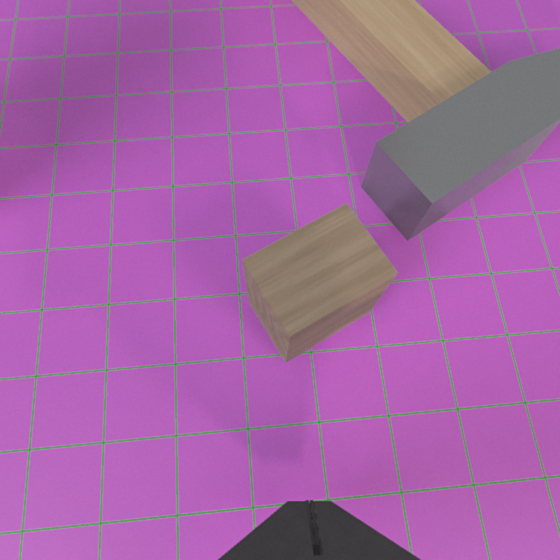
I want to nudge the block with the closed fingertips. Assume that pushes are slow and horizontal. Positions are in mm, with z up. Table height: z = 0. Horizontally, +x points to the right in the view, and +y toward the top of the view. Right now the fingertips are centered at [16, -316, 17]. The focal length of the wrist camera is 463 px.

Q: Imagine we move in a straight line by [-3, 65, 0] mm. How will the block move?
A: It slides, and turns clockwise by about 40° (seen from above).

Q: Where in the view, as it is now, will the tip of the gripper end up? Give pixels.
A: [295, 293]

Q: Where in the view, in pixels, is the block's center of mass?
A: [313, 289]
